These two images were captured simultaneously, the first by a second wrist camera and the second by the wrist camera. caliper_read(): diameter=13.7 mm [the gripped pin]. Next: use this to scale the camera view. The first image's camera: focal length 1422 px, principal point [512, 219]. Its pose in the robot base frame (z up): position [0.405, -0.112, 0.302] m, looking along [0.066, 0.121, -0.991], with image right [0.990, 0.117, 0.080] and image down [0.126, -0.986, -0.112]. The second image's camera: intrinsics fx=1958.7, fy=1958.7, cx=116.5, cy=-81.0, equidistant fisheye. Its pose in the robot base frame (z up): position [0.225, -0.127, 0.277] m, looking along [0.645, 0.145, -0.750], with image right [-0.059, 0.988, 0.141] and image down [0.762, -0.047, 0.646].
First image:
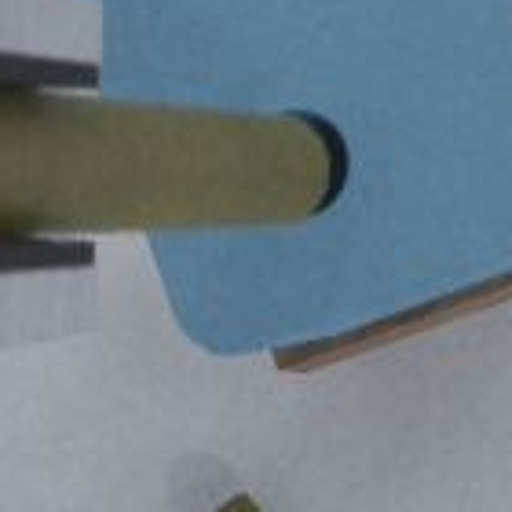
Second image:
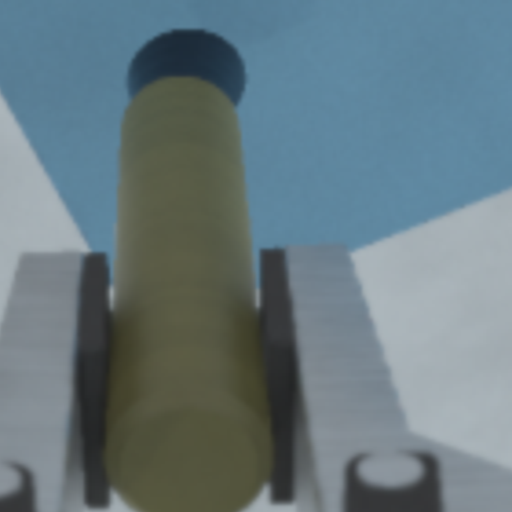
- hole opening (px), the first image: [296, 163]
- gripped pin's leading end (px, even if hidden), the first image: [285, 170]
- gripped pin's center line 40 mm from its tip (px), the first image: [80, 164]
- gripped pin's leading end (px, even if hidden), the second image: [180, 127]
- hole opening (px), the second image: [186, 80]
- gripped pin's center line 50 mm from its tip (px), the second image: [185, 331]
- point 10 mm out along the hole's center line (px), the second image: [191, 125]
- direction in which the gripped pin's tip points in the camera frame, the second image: [0.02, -0.28, 0.96]
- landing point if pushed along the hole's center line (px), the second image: [176, 91]
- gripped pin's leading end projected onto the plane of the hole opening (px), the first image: [306, 173]
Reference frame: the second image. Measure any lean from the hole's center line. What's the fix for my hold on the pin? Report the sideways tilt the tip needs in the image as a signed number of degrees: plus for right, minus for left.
-2°
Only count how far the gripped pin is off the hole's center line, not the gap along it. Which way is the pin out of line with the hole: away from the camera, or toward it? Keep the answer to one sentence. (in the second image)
It is out of line away from the camera.
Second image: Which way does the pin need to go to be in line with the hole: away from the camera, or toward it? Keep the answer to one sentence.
It needs to go toward the camera.
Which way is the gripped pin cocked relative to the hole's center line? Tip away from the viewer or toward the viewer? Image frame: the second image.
away
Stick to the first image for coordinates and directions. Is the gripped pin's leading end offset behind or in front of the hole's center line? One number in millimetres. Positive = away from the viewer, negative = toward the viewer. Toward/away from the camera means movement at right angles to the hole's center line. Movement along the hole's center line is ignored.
-1.5
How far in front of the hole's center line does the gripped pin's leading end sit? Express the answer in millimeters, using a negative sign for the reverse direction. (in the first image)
1.5
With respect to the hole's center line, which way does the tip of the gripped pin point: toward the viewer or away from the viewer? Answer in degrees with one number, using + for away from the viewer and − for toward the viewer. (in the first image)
-10
